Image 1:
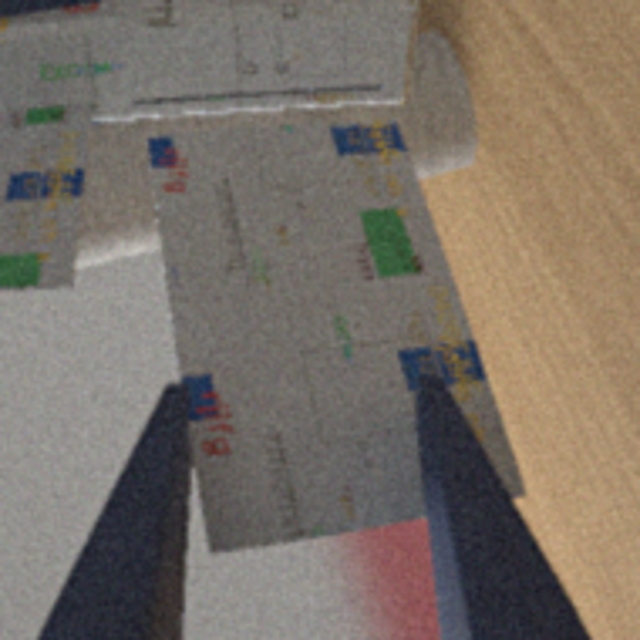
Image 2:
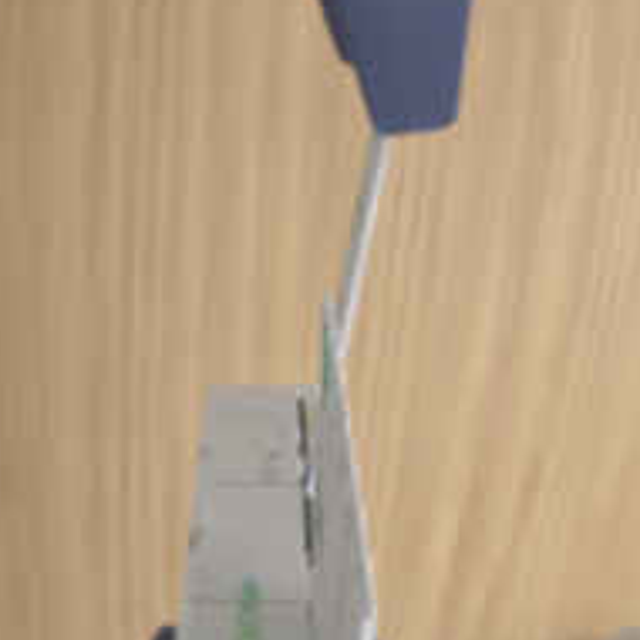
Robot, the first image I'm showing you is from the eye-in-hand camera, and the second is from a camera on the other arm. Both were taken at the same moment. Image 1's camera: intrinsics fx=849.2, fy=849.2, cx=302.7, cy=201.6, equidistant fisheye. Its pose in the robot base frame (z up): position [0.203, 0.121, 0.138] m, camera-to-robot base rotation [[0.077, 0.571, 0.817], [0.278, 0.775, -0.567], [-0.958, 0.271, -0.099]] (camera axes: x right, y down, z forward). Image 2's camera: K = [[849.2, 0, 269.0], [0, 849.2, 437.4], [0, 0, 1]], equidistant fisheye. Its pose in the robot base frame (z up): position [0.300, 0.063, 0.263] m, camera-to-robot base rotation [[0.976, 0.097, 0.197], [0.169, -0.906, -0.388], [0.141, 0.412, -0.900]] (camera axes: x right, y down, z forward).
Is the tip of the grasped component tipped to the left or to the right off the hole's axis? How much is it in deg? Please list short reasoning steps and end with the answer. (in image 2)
Tip at (317, 422)
50 mm back along its center line: (375, 155)
If it were straight, that would be at (325, 155)
The difference has a component of 51.1 px to the right
At about 6.18 px/mm, that's 51.1 / 6.18 = 8.3 mm
Its tail end leans asin(8.3 / 50) = 10° that way, so its tip points to the left
Answer: 10 degrees left
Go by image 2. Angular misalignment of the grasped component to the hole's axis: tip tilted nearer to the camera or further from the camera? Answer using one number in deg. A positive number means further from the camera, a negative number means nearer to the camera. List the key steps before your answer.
If it were straight, the grasped component would be seen about 58° from end-on
It's seen about 65° from end-on
Its tail end leans 65 - 58 = 7° further from the camera, so its tip points nearer to the camera
Answer: -7
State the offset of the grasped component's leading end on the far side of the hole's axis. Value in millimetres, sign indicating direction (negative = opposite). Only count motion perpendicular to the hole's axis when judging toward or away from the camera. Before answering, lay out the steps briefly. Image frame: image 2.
Image 2: tip at (317, 422), hole at (305, 469)
Image 1: tip at (274, 126), hole at (258, 94)
Let g be the gap along the axis, d the offset away from image 2's camera, and s the offset to the right in image 2
s ≈ 2.0 mm
In image 2 it looks 8.7 mm out along the axis: 0.82 g + 0.58 d = 8.7
In image 1 it looks 2.5 mm across the axis (right is positive): 0.99 d - 0.14 s = 2.5
Solving: g = 8.6 mm, d = 2.8 mm
Answer: 2.8
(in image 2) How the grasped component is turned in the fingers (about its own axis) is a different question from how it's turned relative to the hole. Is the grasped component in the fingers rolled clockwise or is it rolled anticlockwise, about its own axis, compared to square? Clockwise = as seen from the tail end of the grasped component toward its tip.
clockwise
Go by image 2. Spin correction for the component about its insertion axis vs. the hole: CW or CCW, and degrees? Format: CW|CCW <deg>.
CCW 6
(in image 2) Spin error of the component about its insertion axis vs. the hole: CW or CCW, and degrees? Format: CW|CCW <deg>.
CW 6
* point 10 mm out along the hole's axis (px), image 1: (262, 123)
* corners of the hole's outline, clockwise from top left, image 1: (137, 100), (378, 85), (378, 90), (137, 105)
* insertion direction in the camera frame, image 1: [-0.11, -0.68, 0.72]
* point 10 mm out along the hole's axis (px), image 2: (306, 424)
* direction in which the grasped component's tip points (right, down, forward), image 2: [-0.17, 0.87, 0.45]
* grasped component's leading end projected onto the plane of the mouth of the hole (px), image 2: (315, 461)
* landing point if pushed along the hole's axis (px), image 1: (271, 101)
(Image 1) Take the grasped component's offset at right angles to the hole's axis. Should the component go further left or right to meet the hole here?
left
